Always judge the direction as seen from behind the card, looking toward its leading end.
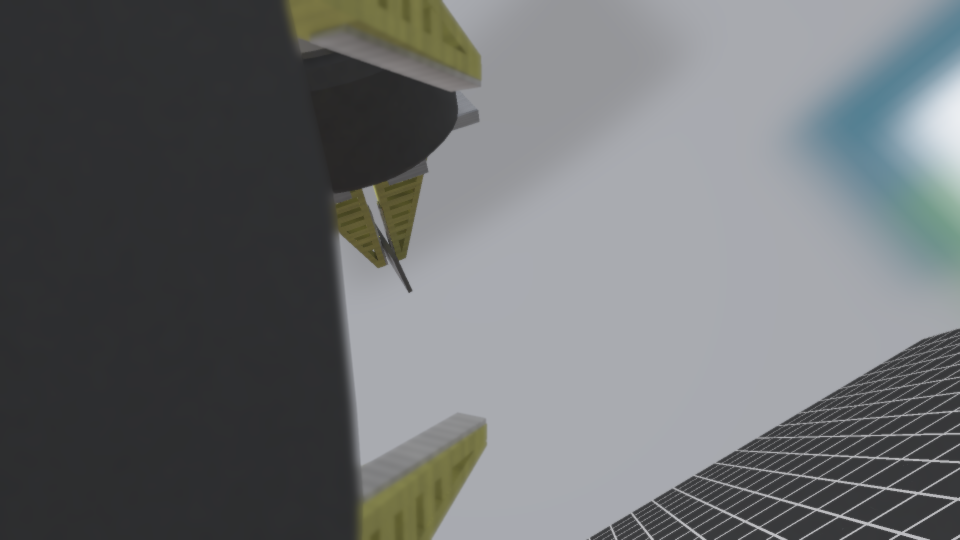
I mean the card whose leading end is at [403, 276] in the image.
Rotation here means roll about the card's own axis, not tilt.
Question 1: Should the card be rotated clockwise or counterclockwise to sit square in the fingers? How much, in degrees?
6° counterclockwise
